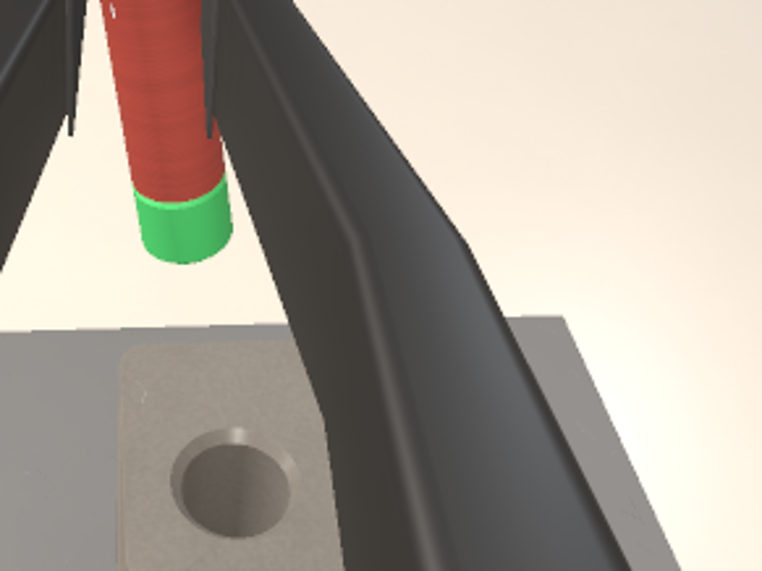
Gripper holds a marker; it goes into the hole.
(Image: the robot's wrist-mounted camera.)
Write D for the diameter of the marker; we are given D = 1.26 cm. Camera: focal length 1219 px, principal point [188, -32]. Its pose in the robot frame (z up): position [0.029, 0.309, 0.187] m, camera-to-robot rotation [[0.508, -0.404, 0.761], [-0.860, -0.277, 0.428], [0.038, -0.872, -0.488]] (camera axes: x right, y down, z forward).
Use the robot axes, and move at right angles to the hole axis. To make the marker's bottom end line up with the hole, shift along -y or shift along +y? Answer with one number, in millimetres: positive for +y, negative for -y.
-16.2

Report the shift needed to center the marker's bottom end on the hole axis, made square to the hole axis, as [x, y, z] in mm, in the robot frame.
[-13.0, -16.2, 0.0]

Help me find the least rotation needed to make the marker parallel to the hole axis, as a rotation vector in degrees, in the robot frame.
[8, 4, 0]

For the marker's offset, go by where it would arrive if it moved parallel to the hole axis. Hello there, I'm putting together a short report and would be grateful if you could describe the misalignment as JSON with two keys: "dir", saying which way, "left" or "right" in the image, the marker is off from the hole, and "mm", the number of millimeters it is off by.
{"dir": "left", "mm": 8.6}

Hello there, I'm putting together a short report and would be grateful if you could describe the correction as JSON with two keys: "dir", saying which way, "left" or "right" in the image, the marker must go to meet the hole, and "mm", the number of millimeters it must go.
{"dir": "right", "mm": 8.6}

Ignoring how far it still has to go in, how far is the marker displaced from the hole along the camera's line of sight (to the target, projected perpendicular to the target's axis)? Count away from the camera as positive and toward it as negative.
+18.9 mm

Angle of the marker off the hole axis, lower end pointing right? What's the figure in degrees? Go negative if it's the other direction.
+9
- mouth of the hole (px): [236, 481]
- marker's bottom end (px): [188, 237]
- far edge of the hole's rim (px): [237, 436]
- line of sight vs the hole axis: 38°
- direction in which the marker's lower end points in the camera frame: [0.12, 0.87, 0.48]
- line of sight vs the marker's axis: 49°
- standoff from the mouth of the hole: 25.0 mm
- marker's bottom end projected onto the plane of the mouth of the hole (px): [181, 367]
